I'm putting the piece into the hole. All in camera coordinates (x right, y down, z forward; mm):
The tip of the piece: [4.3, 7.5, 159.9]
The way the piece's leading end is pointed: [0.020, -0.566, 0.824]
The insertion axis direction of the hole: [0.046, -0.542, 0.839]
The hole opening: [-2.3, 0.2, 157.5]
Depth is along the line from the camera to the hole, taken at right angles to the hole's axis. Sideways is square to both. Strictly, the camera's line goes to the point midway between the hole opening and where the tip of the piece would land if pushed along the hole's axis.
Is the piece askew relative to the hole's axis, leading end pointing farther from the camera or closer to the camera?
Closer

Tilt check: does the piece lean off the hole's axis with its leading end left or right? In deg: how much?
2° left

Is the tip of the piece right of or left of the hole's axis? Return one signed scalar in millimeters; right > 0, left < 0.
7.1

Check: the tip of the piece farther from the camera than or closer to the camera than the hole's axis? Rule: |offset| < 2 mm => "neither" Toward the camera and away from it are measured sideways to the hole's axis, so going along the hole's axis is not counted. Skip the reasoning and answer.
Farther
